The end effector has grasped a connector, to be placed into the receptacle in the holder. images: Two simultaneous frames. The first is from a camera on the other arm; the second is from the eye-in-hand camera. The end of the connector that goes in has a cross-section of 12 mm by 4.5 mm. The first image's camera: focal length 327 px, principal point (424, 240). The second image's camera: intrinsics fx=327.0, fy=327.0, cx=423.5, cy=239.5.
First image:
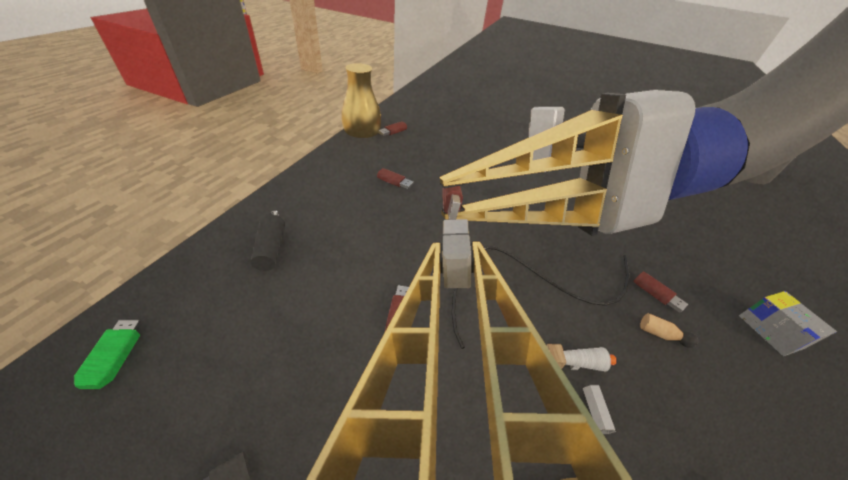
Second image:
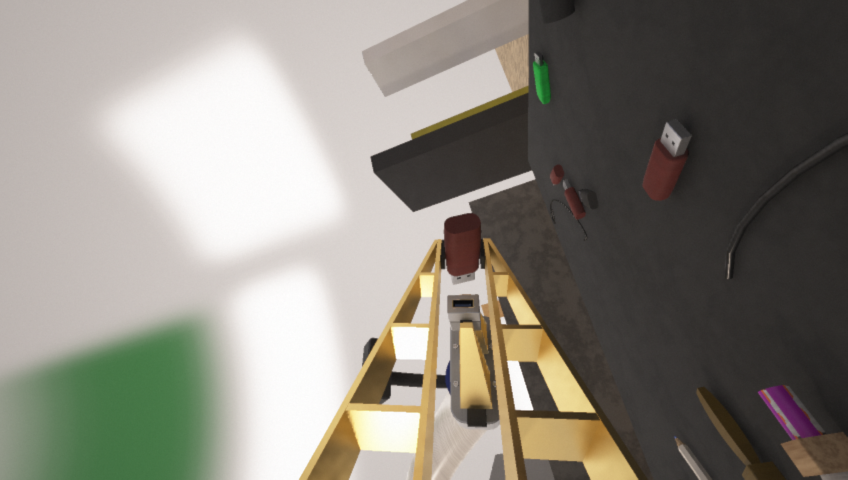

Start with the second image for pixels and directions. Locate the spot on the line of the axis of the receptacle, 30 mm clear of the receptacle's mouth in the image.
(458, 279)
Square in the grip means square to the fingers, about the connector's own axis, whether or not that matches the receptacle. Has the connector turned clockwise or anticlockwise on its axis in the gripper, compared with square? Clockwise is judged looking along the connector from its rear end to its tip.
Anticlockwise
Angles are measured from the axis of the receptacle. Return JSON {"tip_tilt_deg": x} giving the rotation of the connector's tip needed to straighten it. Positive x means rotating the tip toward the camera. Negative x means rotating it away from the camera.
{"tip_tilt_deg": -2}
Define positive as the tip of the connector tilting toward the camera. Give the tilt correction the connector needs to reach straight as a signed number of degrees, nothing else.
-2
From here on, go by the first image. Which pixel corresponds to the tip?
(454, 211)
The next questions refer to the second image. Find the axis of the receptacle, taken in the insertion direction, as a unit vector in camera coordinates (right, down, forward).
[0.17, 0.58, 0.80]
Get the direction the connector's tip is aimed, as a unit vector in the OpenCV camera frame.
[0.10, 0.62, 0.78]
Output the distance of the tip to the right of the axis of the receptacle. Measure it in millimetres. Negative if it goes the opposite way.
2.1
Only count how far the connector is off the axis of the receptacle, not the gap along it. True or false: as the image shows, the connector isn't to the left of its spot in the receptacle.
True
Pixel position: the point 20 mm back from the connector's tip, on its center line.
(462, 257)
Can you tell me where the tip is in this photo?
(462, 279)
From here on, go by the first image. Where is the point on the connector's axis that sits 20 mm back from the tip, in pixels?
(452, 198)
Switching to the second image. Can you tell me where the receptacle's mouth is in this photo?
(462, 303)
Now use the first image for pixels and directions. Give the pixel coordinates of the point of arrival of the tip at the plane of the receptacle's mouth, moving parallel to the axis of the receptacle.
(455, 239)
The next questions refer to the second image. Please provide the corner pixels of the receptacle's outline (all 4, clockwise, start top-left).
(452, 300), (473, 299), (473, 307), (452, 307)
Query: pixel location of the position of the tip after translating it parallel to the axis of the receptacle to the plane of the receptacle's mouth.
(466, 303)
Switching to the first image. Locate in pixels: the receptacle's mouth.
(455, 235)
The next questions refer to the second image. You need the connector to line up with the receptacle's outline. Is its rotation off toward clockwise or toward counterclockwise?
It's off toward counterclockwise.
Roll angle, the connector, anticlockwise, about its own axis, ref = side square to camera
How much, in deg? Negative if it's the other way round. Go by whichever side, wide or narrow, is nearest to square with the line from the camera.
16
